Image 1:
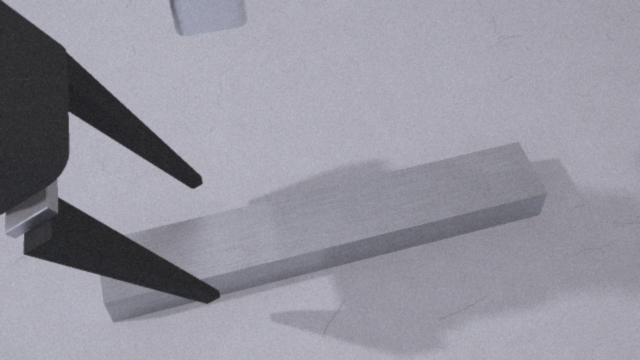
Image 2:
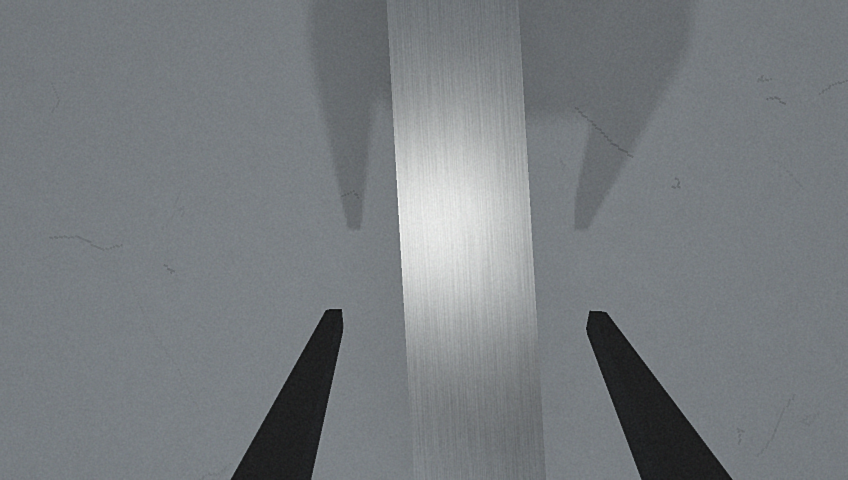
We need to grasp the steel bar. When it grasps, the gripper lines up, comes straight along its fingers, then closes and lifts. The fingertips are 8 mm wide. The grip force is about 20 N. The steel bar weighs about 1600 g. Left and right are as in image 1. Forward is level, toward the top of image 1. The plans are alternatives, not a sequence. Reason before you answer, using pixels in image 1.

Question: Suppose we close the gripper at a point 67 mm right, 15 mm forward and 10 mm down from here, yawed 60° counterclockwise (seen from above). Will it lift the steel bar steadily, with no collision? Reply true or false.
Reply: Open fingertips: (273, 208) and (393, 240)
Their height above the table: 16 mm
Way in: a finger hits the steel bar at (263, 210).
Answer: false

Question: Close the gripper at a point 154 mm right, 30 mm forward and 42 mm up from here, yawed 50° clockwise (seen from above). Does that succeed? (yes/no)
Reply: Open fingertips: (467, 183) and (537, 99)
Their height above the table: 68 mm
Way in: clear.
Between the pads: nothing. They close 51 mm short of it.
Answer: no

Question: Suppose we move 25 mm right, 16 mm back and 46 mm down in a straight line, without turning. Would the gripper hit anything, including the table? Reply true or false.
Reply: Path of the gripper's tip: (206, 238) to (258, 306)
Height above the table: 26 mm to -20 mm
After 30 mm, a finger hits the table at (221, 222).
Answer: true
